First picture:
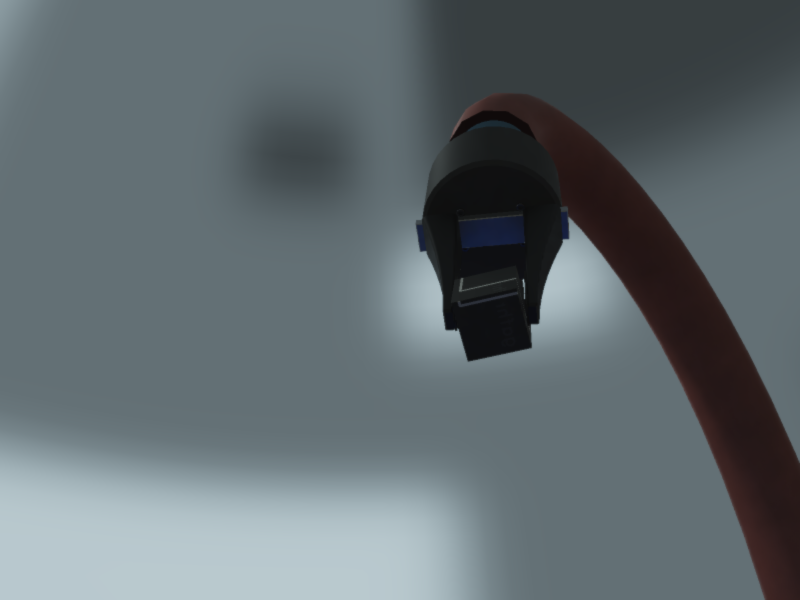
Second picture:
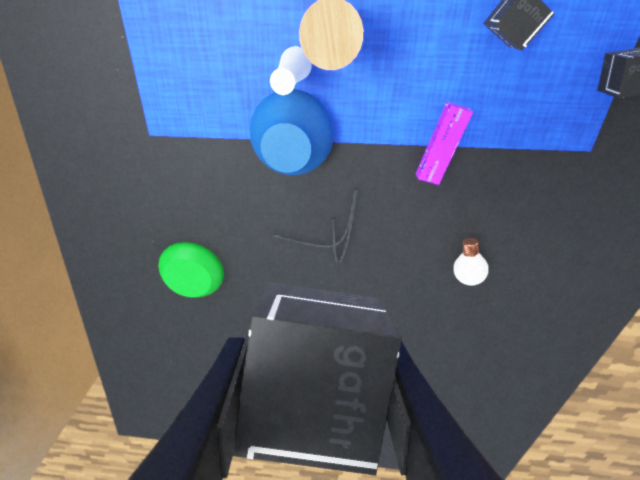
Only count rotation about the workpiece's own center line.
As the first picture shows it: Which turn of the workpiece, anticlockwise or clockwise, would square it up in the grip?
Clockwise
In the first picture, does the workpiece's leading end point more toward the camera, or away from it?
Toward
